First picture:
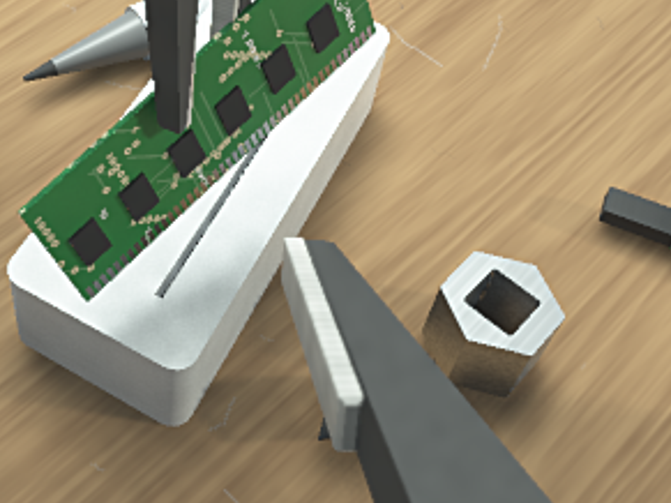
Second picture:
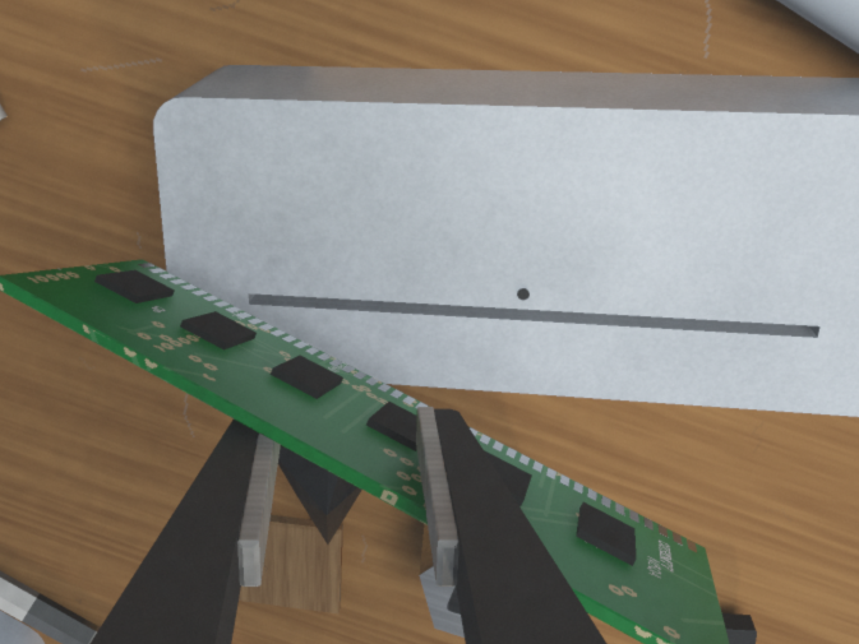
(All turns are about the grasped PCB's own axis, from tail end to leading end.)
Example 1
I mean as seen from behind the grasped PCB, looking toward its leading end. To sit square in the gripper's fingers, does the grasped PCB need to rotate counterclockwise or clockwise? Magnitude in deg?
Counterclockwise, 24°

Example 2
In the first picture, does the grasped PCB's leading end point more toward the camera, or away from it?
Away
